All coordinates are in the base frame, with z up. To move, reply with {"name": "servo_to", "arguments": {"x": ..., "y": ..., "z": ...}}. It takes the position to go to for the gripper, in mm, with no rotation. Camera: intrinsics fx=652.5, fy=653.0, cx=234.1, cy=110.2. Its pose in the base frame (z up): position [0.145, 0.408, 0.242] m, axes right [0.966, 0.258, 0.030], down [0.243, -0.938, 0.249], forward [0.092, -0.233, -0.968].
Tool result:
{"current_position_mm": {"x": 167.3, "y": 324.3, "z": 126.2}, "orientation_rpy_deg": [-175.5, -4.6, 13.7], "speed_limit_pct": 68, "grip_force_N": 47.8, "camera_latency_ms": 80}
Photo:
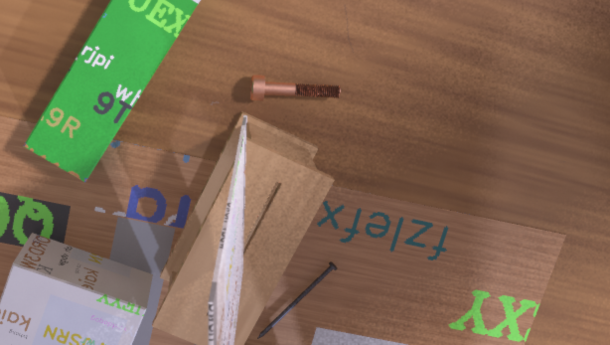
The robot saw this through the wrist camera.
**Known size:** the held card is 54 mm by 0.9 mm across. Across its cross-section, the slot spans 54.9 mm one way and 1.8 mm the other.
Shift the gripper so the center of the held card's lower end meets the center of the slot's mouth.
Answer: {"name": "servo_to", "arguments": {"x": 174.6, "y": 299.1, "z": 111.8}}
